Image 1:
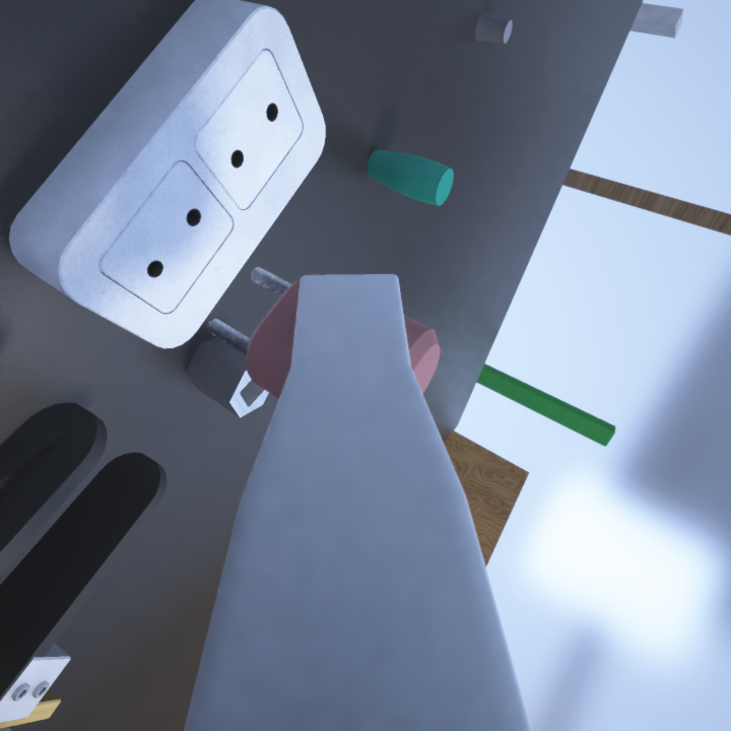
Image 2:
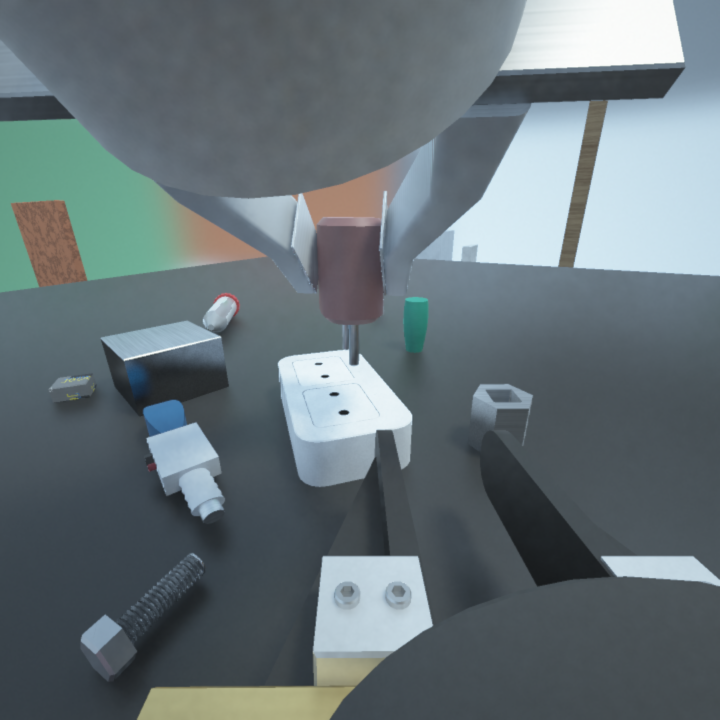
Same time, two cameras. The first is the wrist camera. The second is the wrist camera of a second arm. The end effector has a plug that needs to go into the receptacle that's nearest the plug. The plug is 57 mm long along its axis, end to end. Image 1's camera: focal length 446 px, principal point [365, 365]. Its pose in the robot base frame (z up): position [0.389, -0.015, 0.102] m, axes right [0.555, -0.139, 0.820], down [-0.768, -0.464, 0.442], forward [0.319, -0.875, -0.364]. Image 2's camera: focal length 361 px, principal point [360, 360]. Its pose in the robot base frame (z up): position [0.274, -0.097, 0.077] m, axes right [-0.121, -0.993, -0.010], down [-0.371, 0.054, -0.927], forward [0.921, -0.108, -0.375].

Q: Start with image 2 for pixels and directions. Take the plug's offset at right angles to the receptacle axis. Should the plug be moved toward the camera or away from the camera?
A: away from the camera
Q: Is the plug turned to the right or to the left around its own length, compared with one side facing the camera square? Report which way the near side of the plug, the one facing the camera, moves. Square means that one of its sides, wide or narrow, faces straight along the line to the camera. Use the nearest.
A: right
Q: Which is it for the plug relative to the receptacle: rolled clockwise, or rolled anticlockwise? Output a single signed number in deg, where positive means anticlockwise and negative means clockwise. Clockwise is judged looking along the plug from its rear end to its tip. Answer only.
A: -6.2
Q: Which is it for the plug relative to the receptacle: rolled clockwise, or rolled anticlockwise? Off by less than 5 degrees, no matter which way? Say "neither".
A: clockwise
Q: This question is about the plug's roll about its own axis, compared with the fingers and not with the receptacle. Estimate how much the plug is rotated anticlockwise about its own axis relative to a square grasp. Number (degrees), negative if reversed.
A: 18.4
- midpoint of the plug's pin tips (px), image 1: [234, 298]
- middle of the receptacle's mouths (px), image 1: [174, 243]
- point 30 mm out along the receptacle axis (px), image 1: [249, 281]
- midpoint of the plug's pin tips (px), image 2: [350, 356]
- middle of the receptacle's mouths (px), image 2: [338, 402]
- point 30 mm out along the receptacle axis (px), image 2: [336, 343]
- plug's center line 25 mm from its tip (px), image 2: [350, 300]
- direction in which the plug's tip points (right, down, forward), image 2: [-0.01, 0.93, 0.38]
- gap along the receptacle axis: 25.3 mm
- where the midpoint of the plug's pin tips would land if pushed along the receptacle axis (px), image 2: [351, 406]
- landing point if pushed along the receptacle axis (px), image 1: [174, 266]
